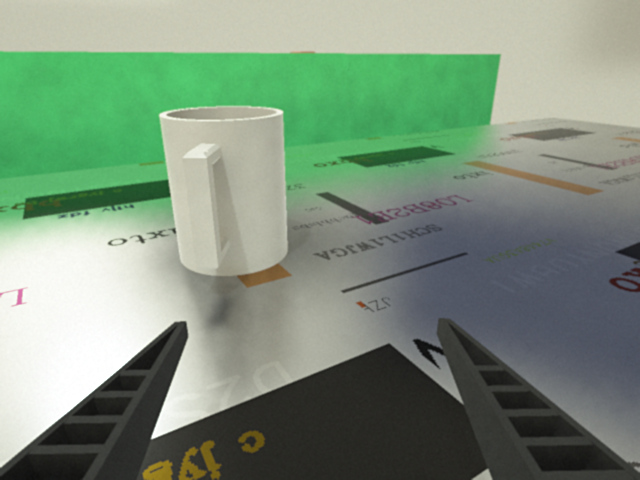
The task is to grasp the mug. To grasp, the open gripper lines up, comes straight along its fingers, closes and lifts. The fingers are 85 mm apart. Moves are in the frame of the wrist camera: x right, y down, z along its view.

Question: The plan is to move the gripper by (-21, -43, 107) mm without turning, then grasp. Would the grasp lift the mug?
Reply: No.
